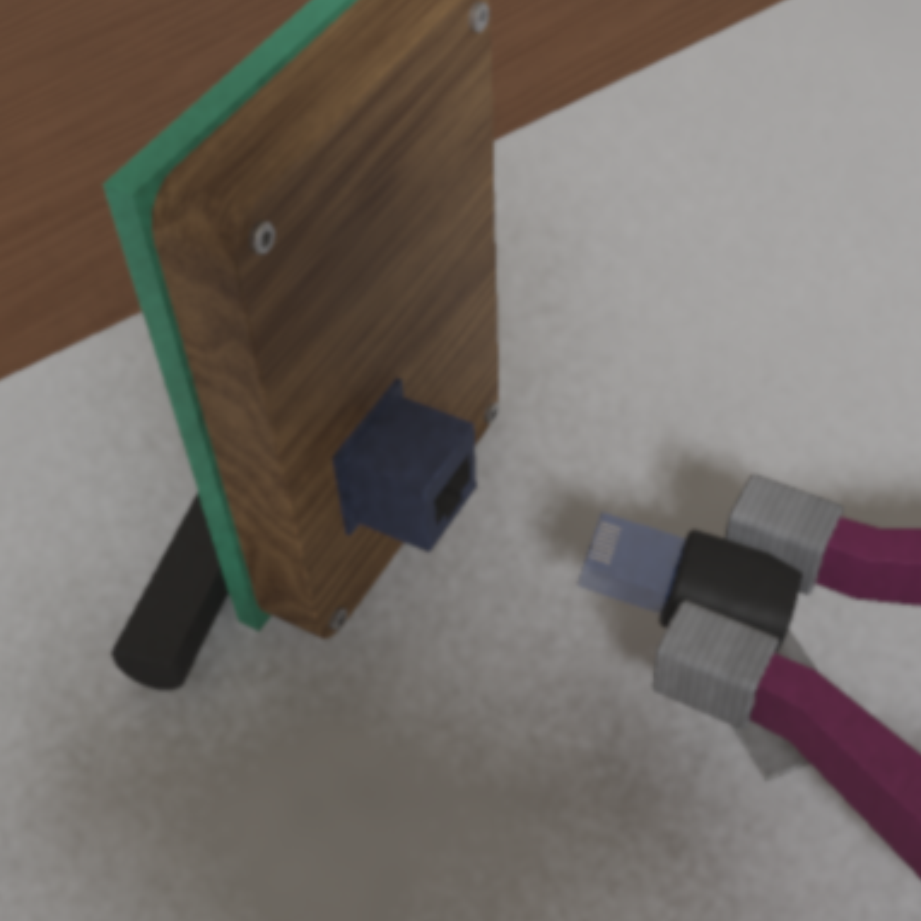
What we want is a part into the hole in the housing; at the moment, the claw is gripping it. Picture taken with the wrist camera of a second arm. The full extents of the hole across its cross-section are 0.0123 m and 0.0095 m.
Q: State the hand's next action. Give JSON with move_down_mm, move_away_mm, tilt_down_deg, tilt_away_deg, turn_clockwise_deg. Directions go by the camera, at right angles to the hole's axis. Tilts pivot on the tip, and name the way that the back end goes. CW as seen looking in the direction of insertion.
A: {"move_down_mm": -0.7, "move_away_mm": -0.9, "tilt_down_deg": 4, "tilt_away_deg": -14, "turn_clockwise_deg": 4}

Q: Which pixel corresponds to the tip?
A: x=589, y=548

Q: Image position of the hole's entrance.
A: x=452, y=489

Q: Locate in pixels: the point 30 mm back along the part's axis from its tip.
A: x=760, y=605

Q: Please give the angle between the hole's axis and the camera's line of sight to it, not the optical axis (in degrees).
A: 69 degrees

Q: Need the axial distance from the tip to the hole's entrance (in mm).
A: 26.7 mm

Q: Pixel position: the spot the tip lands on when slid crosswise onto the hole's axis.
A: x=589, y=544

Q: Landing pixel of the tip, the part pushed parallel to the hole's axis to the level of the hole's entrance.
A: x=452, y=493

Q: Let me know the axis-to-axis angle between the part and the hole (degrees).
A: 14 degrees
